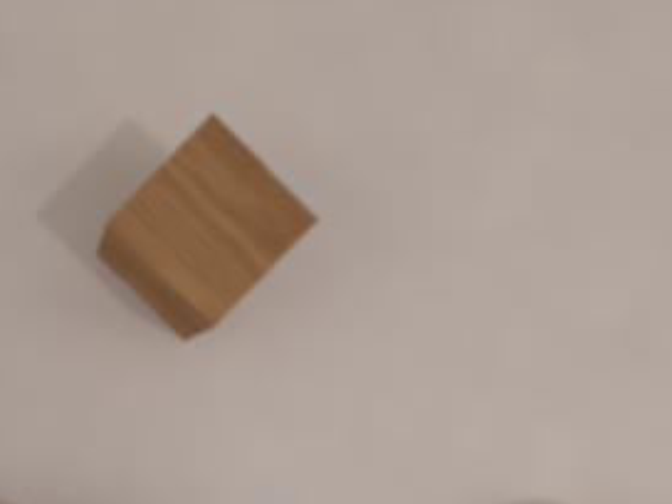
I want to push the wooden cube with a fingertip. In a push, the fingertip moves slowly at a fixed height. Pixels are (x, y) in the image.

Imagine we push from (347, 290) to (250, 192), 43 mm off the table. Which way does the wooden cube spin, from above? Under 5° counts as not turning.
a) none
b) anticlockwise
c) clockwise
b
